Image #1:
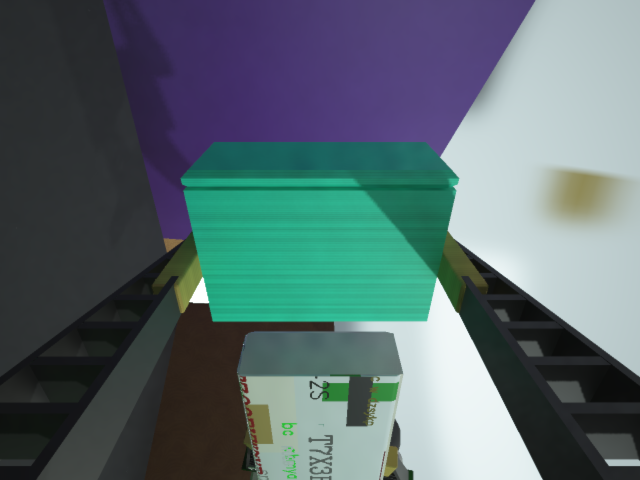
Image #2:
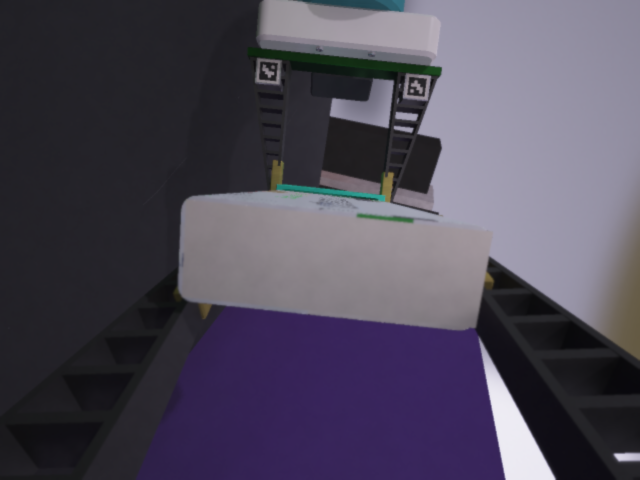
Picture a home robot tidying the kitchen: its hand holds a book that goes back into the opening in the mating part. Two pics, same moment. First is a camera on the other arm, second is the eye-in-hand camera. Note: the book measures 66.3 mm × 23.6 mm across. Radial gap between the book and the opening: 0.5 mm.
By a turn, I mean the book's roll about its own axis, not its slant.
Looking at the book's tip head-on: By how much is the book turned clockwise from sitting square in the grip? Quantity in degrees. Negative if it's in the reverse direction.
-9
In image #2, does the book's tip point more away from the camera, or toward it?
Away
